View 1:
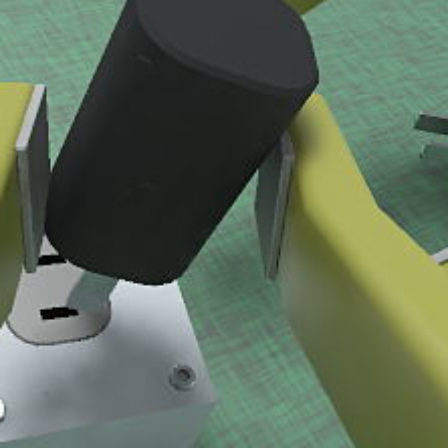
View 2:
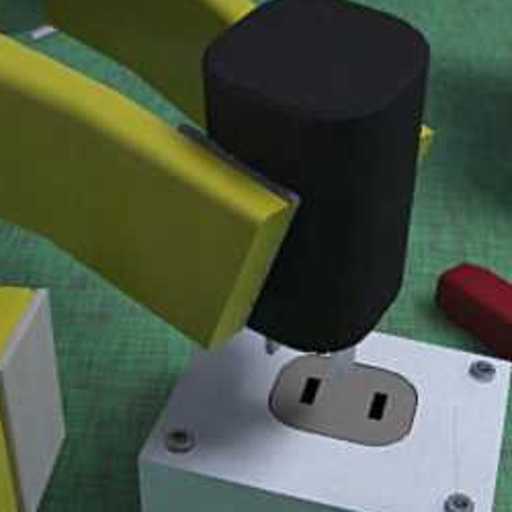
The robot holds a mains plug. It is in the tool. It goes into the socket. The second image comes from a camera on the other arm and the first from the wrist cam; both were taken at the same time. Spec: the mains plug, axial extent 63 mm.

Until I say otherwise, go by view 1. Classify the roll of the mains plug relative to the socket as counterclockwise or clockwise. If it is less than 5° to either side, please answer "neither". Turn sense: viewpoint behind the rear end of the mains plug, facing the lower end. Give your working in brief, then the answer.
Across its lower end, its midline runs from x=67, y=276 to x=99, y=284
Matched to the socket, that would run from x=68, y=280 to x=99, y=280
So it's rolled about 17° clockwise
Answer: clockwise
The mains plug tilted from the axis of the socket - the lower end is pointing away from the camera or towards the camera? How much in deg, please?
towards, 3°
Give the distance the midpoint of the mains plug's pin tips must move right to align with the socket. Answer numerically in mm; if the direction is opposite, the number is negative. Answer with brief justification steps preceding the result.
Lower end at x=83, y=280, socket at x=53, y=285
Gap along the axis ≈ 10.7 mm
Pushed straight in, it lands at x=77, y=310
Its miss has a component of 28.2 px right
Scale that way ≈ 5.02 px/mm
Offset = 28.2 / 5.02 = 5.6 mm
Answer: -5.6
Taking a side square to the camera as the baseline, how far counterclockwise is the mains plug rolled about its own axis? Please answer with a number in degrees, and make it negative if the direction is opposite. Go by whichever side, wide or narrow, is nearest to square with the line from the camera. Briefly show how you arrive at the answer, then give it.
Across its lower end, its midline runs from x=67, y=276 to x=99, y=284
Square to the camera, that would run from x=69, y=272 to x=98, y=288
So it's rolled about 19° counterclockwise
Answer: +19
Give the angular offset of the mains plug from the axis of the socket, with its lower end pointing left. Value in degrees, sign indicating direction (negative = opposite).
+11
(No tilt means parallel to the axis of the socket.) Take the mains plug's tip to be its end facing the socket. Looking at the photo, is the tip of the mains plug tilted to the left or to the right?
To the left.
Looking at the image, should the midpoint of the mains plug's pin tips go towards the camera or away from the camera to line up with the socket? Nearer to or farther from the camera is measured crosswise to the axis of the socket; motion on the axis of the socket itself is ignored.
away
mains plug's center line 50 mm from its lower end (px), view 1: x=192, y=88
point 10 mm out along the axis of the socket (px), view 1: x=58, y=256
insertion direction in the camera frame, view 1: [-0.19, 0.67, 0.71]
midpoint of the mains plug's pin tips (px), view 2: x=309, y=358
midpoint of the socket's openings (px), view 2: x=344, y=398
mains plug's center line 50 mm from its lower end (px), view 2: x=315, y=126
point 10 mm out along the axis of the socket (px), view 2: x=350, y=356
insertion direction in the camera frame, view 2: [-0.09, 0.74, 0.67]
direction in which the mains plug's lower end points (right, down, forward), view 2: [-0.02, 0.60, 0.80]
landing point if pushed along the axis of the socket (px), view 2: x=305, y=403
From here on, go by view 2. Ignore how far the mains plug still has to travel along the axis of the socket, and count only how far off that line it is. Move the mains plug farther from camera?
Yes
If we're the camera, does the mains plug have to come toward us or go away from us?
away from us
